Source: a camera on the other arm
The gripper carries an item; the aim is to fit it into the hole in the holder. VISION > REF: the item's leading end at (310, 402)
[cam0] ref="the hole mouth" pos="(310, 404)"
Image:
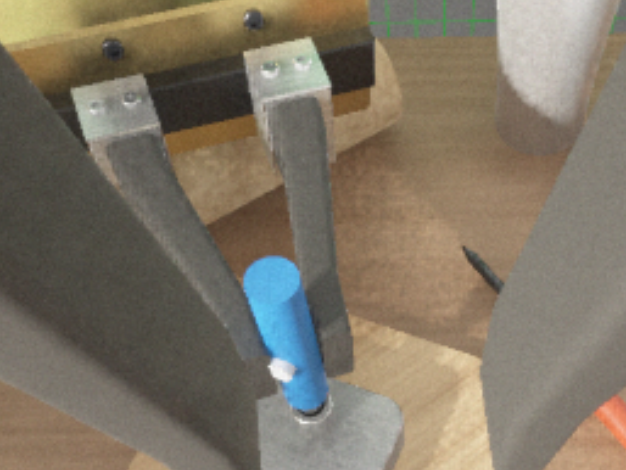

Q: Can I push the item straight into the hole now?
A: Yes. It's lined up and straight, so push it straight in.
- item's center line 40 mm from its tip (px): (280, 307)
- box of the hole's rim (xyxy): [297, 392, 324, 416]
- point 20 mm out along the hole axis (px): (297, 362)
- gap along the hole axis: 1 mm
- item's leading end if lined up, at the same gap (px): (310, 402)
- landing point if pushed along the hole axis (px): (310, 404)
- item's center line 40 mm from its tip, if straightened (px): (280, 307)
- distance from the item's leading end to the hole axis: 0 mm
